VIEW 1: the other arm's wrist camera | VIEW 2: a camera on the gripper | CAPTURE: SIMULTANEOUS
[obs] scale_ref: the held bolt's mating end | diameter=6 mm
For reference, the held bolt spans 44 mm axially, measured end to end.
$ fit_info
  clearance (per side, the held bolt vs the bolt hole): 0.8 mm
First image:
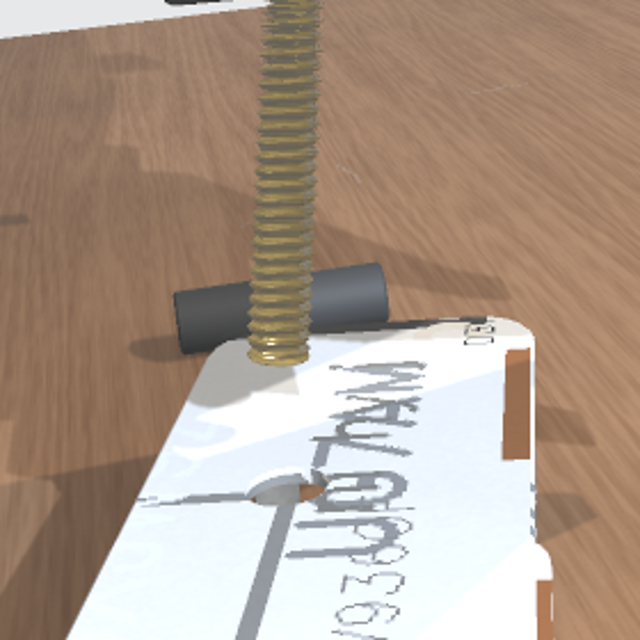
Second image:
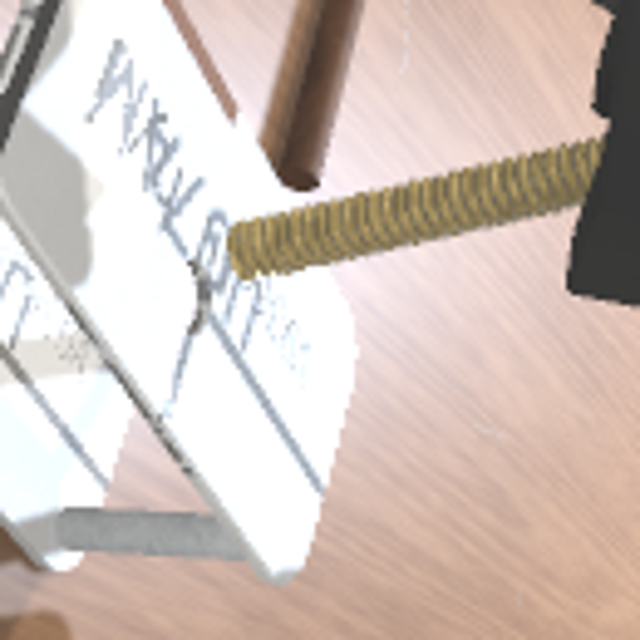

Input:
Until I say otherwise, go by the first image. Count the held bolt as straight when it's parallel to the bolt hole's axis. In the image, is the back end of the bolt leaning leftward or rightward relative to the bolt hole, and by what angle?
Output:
Rightward, 9.4°
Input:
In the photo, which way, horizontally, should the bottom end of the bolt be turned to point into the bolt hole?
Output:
Right
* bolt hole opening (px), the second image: (194, 297)
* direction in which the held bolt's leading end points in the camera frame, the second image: [-0.87, 0.22, 0.43]
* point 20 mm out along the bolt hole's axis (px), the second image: (383, 296)
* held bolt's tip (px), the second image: (240, 253)
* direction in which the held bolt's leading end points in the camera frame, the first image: [-0.06, 0.98, 0.16]
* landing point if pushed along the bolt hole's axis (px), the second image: (157, 253)
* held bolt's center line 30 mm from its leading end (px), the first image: (292, 36)
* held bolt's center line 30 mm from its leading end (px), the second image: (539, 183)
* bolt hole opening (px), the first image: (286, 486)
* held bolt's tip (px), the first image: (278, 358)
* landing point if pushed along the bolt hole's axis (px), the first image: (289, 444)
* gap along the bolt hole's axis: 0.009 m
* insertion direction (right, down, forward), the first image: [0.08, 0.95, 0.29]
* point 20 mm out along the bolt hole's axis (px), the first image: (259, 276)
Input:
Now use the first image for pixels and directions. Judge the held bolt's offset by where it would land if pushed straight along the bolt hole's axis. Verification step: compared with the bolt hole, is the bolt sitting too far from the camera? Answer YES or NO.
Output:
YES
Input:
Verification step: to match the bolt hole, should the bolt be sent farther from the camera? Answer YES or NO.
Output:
NO
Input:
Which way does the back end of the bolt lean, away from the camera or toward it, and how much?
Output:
Away from the camera, 6.1 degrees.
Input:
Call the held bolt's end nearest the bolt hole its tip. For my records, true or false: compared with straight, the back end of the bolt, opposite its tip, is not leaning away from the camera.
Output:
False
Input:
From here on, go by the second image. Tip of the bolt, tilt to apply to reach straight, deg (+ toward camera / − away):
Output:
1.7°
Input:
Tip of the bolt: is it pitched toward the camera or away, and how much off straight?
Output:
Away, 1.7°
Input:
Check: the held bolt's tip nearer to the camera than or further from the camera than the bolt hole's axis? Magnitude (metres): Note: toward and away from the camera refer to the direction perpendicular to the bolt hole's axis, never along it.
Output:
nearer, 0.008 m
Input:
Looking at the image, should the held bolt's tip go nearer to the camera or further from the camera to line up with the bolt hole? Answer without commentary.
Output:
further
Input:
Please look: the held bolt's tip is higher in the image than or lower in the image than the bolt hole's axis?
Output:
higher
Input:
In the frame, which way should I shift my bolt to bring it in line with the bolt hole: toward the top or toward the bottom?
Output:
bottom
